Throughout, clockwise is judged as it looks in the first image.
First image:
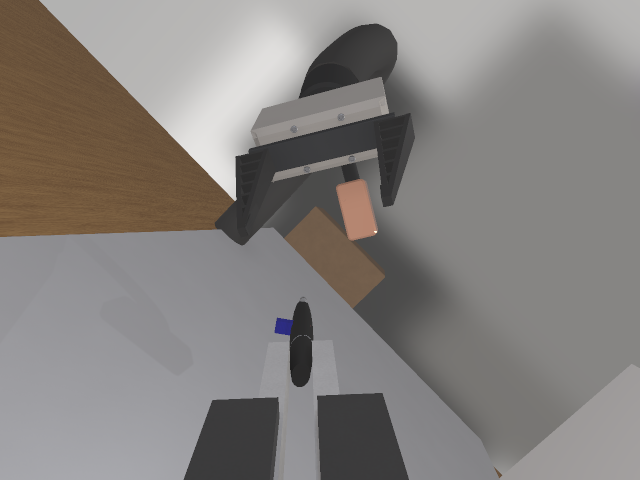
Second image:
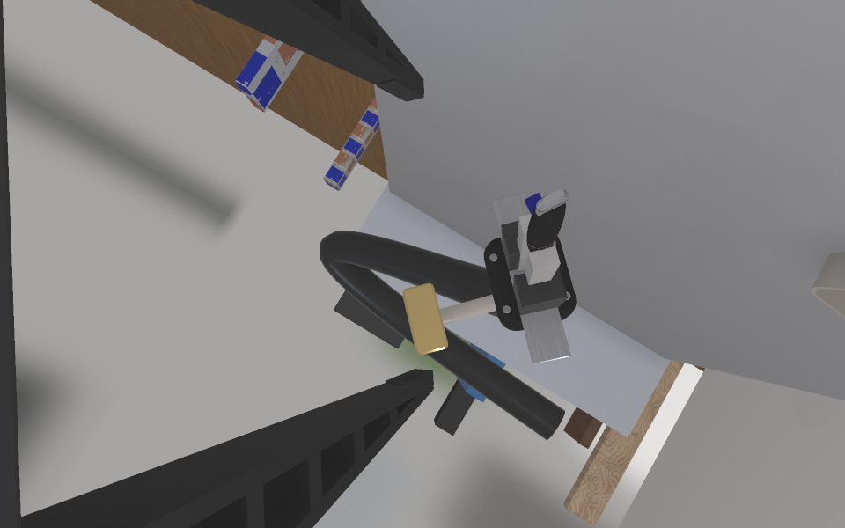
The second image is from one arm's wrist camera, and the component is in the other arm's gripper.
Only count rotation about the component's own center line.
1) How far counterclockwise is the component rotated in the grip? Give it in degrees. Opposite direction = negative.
-12
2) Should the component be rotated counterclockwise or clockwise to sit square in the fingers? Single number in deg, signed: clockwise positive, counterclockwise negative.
-12
